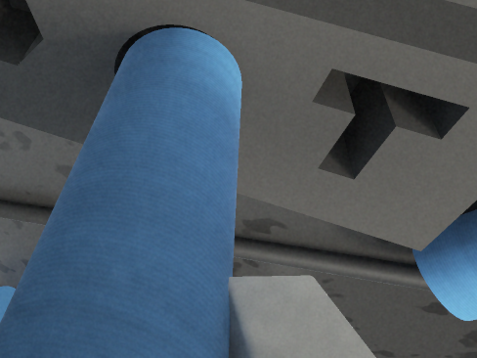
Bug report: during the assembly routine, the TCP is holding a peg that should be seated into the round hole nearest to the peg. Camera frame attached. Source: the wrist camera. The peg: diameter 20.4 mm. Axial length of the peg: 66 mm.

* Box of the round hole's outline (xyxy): [114, 24, 236, 123]
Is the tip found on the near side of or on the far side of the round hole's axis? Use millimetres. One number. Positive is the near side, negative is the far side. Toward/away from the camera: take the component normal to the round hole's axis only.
0
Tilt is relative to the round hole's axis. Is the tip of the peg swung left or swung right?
It's swung right.
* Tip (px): (179, 81)
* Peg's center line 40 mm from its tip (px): (125, 294)
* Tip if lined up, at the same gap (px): (173, 80)
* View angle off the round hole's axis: 37°
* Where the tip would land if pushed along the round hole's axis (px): (179, 78)
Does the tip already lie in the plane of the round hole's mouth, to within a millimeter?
Yes
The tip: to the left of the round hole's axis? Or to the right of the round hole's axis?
Right
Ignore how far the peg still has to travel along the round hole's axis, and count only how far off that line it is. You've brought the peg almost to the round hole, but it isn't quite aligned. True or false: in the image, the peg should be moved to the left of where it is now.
True
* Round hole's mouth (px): (173, 77)
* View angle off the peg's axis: 33°
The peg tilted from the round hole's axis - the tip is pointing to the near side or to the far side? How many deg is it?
Far side, 4°
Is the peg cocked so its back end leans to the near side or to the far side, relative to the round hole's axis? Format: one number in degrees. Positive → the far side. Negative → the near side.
-4
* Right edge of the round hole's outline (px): (235, 89)
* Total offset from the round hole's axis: 1 mm
